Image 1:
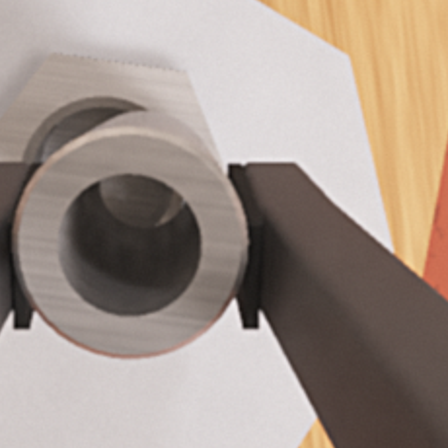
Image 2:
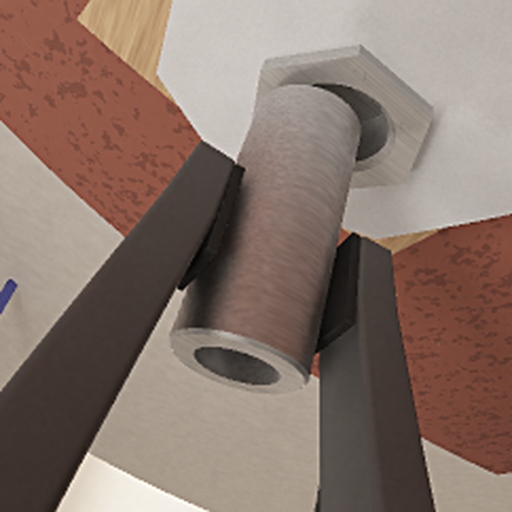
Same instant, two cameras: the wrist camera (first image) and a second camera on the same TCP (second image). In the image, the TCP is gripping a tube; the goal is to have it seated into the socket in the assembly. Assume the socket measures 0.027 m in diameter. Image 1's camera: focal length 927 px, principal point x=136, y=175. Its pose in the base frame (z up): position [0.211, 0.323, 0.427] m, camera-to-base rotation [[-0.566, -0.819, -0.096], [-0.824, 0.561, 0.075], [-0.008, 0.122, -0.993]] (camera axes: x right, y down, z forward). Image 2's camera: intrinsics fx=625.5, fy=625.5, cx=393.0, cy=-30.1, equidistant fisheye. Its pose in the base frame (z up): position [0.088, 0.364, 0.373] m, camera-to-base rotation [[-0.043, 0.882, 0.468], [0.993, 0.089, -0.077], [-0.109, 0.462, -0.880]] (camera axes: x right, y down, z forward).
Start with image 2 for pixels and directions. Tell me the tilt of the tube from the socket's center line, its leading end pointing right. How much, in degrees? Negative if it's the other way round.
-1

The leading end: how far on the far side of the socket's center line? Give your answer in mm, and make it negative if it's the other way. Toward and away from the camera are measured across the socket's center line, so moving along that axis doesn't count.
-3.0

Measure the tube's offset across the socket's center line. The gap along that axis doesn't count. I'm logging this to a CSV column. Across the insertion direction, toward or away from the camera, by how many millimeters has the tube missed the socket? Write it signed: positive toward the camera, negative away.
3.0

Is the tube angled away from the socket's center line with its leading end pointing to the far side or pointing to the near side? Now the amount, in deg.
Near side, 2 deg
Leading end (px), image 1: x=144, y=183
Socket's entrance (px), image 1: x=102, y=179
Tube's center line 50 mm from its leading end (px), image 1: x=134, y=224
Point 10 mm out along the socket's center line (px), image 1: x=100, y=186
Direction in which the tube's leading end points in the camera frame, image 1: [0.03, -0.10, 0.99]
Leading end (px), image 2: x=308, y=125
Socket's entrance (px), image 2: x=335, y=130
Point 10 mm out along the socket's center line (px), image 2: x=328, y=157
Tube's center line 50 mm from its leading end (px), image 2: x=256, y=297
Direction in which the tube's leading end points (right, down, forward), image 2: [0.10, -0.49, 0.86]
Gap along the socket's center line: 4.0 mm
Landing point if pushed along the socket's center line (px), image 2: x=311, y=114
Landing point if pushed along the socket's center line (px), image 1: x=144, y=180

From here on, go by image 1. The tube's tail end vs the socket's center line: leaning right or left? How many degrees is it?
Left, 1 deg

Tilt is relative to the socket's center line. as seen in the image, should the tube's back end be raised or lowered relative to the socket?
it should be lowered.
